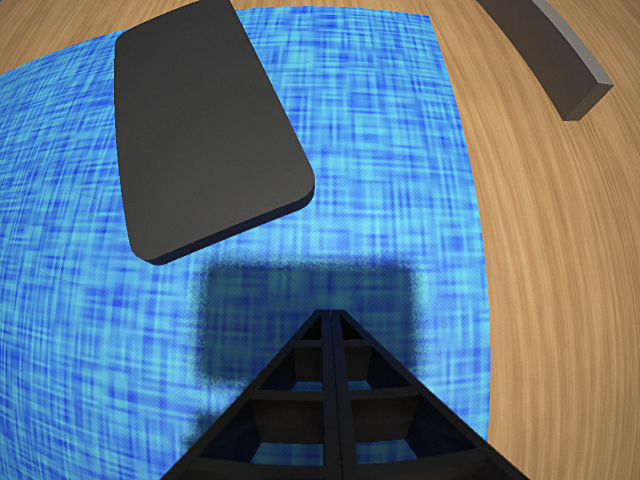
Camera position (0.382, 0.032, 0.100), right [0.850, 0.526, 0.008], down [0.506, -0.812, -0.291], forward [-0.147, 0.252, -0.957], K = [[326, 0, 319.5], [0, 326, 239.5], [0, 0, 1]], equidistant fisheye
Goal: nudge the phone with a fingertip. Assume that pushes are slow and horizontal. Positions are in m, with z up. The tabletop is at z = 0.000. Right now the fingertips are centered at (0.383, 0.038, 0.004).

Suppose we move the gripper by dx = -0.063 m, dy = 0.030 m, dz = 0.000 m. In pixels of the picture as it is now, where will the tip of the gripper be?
(223, 147)

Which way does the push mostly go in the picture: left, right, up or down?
up

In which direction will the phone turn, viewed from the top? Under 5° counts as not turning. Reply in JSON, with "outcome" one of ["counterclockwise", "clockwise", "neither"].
{"outcome": "neither"}

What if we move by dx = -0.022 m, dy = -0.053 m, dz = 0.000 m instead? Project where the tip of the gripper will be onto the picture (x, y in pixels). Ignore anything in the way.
(177, 420)

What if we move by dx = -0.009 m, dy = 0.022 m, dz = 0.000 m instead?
(340, 243)
